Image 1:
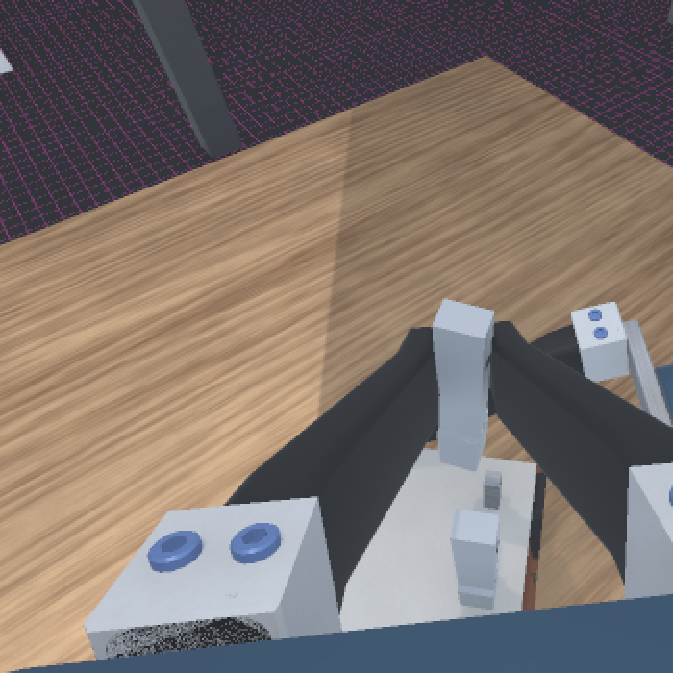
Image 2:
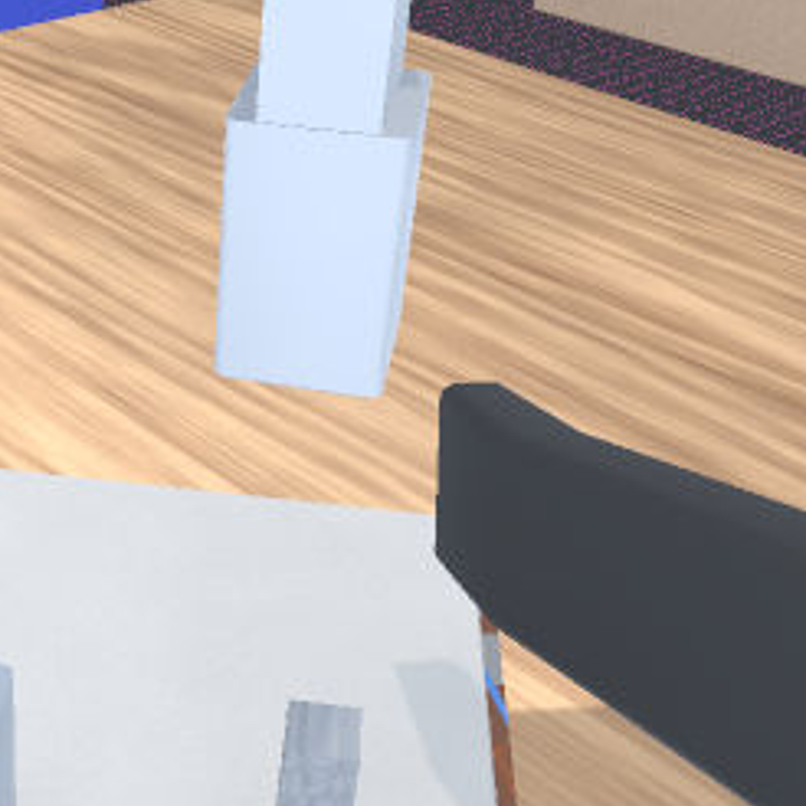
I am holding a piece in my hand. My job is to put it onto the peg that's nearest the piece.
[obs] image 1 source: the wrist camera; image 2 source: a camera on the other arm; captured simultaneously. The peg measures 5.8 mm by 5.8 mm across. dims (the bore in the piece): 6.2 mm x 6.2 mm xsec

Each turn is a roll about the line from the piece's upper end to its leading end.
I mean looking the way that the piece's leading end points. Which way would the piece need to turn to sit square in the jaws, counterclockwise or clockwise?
counterclockwise
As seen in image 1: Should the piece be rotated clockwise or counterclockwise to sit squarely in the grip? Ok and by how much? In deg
counterclockwise, 21 degrees
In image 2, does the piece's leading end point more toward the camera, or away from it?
away
